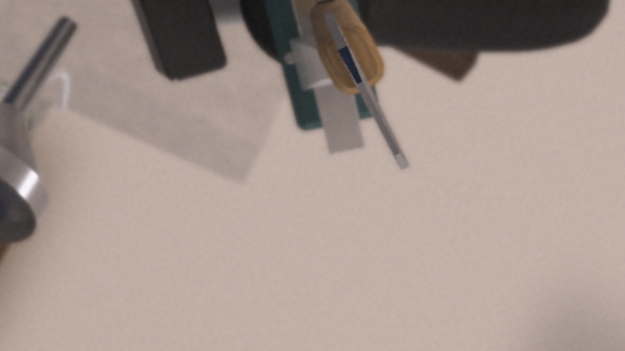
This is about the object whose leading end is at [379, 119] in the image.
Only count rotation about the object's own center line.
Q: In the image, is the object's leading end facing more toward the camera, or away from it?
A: Toward
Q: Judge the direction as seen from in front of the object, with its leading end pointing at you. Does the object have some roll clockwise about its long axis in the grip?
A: No
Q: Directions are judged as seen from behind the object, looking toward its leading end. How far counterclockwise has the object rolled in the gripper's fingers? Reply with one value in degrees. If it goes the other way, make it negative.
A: -15.3
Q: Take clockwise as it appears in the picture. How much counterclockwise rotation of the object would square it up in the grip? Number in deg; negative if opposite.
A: -15.3
